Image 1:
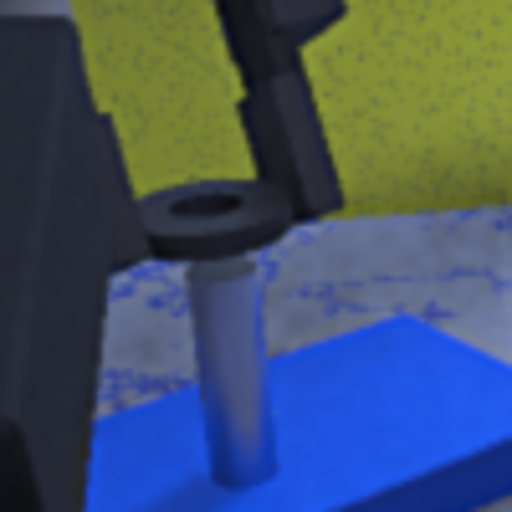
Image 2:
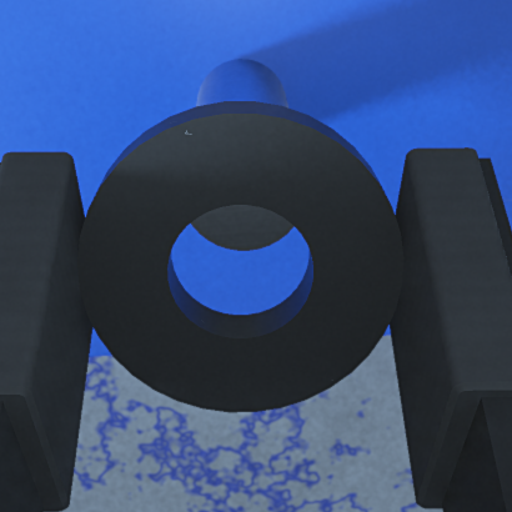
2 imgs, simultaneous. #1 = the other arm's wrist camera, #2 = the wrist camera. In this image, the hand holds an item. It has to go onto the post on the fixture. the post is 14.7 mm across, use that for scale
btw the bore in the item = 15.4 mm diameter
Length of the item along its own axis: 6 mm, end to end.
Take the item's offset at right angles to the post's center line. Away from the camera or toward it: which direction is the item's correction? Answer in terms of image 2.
Toward the camera.
